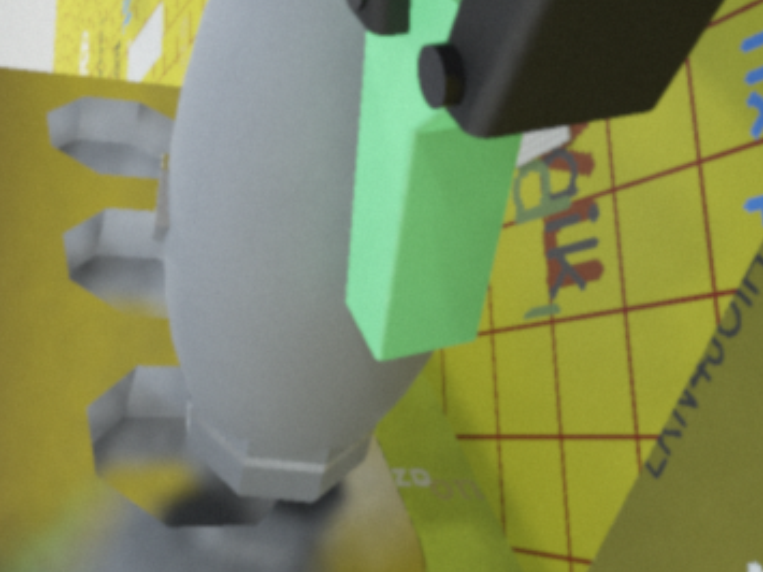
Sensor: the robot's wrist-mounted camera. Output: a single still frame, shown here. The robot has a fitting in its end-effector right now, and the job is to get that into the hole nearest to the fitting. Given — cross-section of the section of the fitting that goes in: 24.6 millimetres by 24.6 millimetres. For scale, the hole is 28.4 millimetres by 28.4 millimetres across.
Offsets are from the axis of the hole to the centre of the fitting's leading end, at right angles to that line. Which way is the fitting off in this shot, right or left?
It's off to the right.
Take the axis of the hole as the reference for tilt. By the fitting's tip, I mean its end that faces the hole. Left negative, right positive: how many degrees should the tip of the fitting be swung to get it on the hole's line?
-5°
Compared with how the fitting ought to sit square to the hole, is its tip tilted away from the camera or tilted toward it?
Away from the camera
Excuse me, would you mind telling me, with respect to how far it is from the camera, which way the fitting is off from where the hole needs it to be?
Too far from the camera
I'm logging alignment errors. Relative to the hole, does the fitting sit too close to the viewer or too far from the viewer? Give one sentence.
It sits too far from the viewer.
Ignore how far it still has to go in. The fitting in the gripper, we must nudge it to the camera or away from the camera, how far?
To the camera, 6 mm.
